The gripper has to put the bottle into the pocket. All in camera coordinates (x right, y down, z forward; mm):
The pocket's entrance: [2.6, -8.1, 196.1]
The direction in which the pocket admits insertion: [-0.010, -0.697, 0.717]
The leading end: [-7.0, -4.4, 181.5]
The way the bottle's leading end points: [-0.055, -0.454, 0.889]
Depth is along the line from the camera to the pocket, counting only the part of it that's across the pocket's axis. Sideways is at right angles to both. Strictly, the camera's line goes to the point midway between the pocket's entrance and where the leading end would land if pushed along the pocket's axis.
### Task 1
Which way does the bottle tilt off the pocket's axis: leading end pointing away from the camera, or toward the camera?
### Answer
Away
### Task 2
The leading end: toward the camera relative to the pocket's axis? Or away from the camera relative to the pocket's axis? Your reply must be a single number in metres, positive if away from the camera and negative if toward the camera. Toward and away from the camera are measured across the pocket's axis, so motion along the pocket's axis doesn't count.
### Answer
-0.007
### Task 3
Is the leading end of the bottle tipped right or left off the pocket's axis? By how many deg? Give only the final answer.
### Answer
Left, 3°
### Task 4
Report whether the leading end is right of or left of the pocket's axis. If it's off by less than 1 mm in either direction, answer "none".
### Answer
Left
